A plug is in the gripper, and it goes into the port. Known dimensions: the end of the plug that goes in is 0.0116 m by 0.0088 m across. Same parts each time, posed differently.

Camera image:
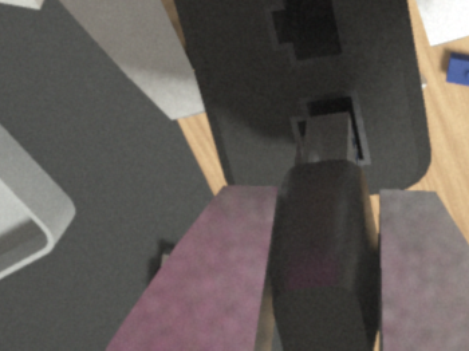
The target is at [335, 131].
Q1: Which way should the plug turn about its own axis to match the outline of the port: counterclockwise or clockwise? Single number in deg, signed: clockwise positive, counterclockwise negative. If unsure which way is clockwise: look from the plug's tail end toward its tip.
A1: 0
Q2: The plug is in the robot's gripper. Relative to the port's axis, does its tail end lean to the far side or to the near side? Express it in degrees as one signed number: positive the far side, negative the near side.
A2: 0
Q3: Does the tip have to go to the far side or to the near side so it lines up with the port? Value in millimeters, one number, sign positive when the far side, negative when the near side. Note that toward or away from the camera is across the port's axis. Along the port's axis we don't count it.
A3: 0
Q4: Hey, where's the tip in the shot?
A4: [335, 144]
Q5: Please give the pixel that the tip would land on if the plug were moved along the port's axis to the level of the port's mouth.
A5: [335, 131]

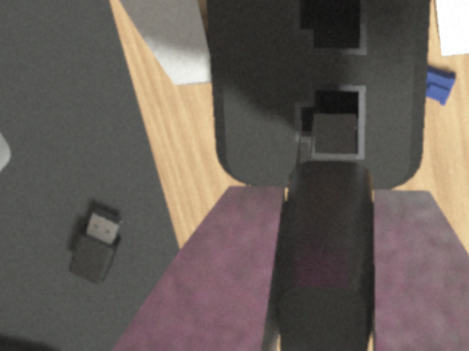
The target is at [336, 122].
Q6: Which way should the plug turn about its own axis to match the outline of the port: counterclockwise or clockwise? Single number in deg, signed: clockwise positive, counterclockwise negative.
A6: 0
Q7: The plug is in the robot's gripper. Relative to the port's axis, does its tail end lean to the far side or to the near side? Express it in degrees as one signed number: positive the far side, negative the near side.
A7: 0
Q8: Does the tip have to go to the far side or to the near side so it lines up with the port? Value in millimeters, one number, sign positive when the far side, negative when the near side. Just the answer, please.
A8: 0
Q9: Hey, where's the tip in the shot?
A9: [335, 144]
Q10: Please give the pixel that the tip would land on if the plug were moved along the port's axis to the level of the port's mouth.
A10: [336, 122]

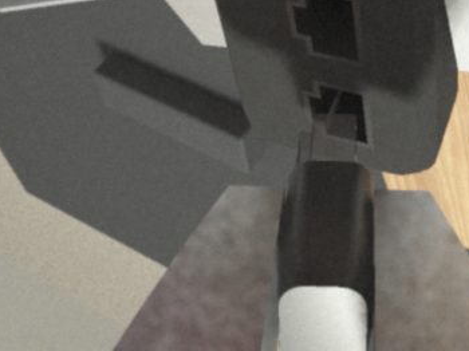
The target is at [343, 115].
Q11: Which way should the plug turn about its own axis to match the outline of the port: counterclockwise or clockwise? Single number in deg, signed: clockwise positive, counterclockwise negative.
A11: -2
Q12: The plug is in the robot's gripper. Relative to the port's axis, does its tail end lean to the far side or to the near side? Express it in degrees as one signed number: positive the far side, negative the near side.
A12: -24
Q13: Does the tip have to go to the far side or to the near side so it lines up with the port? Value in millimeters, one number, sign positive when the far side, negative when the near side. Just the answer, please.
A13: -1
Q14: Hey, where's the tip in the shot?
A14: [335, 144]
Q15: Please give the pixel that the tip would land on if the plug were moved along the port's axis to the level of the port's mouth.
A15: [345, 121]

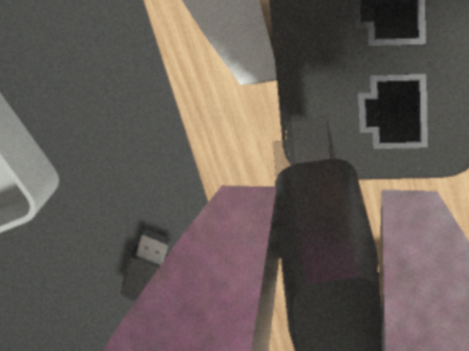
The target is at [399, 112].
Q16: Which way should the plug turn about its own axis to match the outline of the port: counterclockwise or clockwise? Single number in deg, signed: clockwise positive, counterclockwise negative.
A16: 1
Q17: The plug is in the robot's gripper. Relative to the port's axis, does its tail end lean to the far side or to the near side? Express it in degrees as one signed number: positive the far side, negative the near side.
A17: -1
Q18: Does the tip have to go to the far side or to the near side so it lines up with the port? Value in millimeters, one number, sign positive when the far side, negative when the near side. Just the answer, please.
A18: 0
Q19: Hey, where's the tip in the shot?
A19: [308, 149]
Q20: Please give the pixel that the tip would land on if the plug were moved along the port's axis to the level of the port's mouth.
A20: [313, 111]

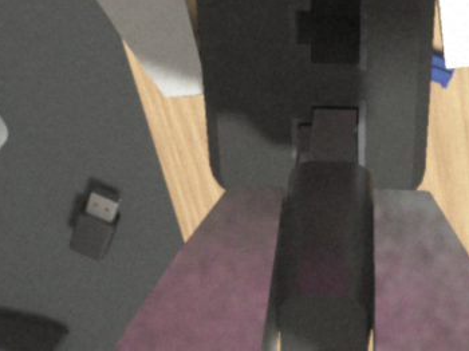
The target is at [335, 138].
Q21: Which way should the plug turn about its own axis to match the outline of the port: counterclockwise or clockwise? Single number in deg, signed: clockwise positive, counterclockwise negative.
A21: 0
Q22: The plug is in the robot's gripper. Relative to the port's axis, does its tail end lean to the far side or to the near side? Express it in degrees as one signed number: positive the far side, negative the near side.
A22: 0
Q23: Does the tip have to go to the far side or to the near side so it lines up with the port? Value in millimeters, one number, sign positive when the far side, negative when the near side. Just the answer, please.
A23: 0
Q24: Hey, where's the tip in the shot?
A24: [335, 139]
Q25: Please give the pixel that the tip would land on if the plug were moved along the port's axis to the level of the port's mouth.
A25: [335, 138]

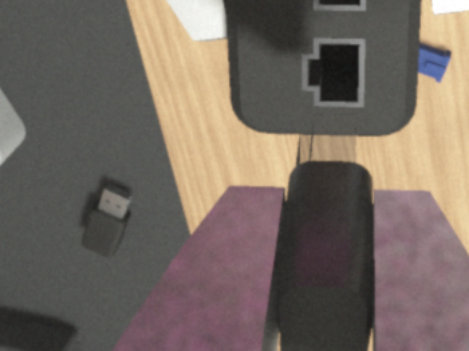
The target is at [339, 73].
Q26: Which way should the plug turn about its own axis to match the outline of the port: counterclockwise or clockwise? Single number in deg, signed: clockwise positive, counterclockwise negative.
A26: 0
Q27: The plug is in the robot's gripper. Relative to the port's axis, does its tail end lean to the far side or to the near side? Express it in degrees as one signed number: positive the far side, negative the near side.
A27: 0
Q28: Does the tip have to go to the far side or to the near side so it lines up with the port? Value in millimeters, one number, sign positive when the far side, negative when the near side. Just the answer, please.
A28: 0
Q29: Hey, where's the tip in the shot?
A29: [334, 144]
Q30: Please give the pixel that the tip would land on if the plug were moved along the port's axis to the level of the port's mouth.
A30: [339, 73]

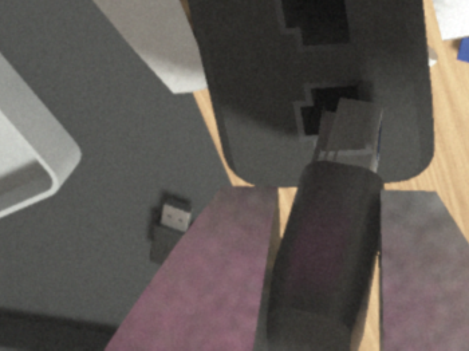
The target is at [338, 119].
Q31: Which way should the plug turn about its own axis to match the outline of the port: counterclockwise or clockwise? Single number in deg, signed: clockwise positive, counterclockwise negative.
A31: -10
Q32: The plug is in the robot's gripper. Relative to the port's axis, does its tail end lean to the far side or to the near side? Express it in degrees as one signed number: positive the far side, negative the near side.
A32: 8
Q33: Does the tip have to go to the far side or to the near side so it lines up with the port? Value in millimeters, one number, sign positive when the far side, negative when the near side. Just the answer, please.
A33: 1
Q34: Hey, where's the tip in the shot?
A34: [360, 127]
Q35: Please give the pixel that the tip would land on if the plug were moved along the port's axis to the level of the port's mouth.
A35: [360, 118]

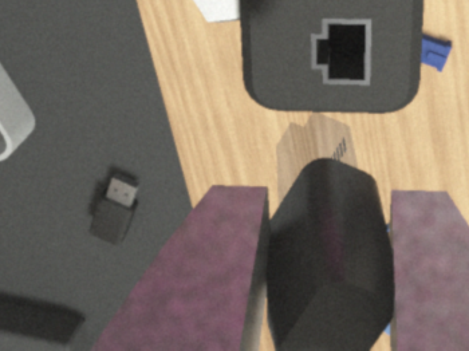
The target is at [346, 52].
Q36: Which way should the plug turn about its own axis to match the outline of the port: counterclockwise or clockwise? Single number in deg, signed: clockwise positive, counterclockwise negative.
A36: -29
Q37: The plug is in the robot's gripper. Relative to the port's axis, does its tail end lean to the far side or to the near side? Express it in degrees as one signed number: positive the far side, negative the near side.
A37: -1
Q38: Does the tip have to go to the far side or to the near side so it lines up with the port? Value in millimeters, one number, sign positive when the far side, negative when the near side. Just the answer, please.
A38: 0
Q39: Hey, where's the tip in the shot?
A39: [314, 145]
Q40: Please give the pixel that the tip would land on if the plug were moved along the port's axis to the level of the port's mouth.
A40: [324, 52]
